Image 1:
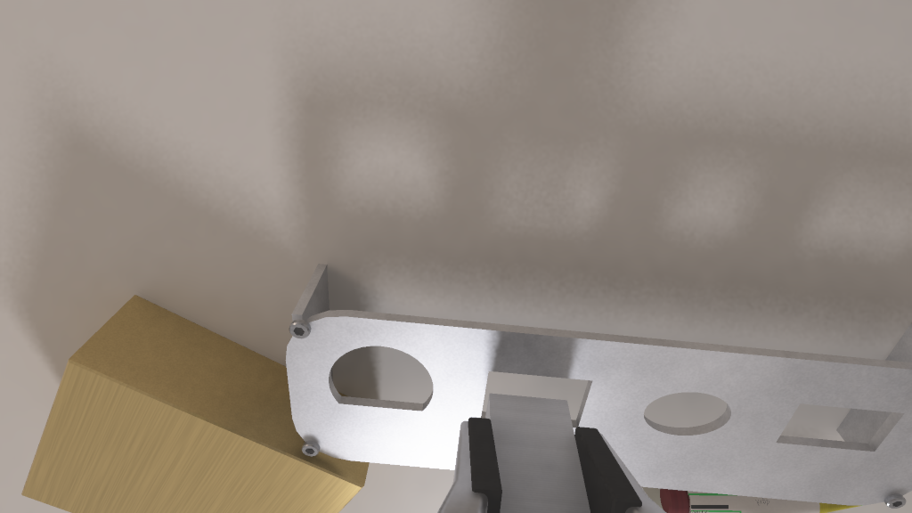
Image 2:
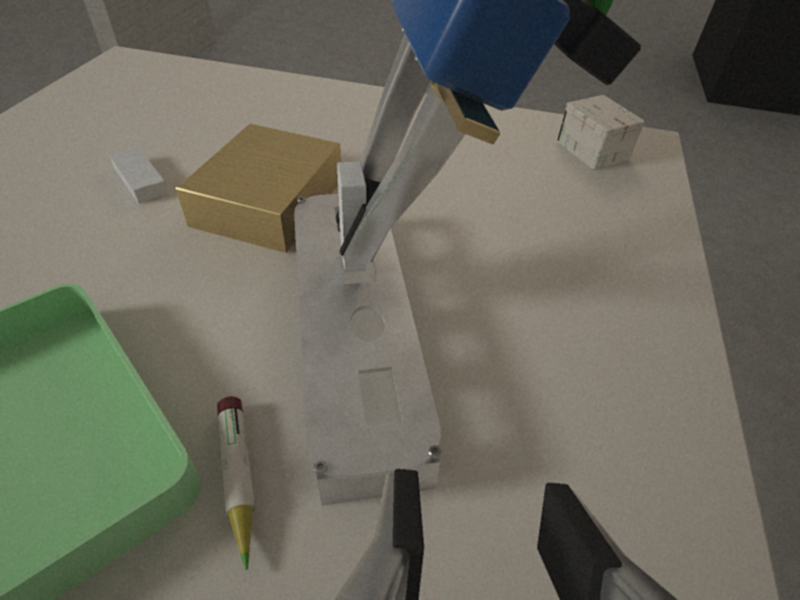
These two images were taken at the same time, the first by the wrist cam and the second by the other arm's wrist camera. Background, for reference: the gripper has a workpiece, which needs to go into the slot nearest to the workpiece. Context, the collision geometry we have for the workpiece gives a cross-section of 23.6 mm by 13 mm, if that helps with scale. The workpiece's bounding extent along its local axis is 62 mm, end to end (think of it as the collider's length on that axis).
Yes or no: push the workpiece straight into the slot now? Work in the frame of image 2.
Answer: No. Move the workpiece 3 mm to the near side. Then guide it straight in.
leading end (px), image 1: (524, 410)
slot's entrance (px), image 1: (534, 400)
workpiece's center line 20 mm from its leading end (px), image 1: (530, 466)
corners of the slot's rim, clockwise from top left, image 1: (488, 371), (592, 380), (577, 427), (480, 419)
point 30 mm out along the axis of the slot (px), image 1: (546, 488)
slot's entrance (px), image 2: (357, 265)
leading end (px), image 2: (353, 259)
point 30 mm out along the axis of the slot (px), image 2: (356, 226)
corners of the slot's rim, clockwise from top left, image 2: (338, 250), (371, 247), (377, 281), (343, 284)
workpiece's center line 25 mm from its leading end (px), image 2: (352, 227)
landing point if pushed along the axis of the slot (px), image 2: (353, 262)
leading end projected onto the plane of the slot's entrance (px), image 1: (524, 404)
